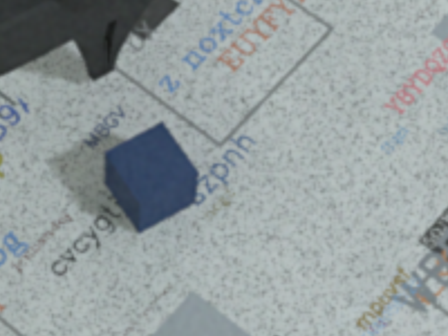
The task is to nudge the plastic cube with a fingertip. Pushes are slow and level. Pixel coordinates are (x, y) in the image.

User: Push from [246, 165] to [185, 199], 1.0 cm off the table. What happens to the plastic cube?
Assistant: It slides, and turns clockwise by about 30° (seen from above).

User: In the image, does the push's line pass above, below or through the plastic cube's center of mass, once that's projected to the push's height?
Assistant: Below it

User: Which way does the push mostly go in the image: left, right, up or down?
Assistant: left
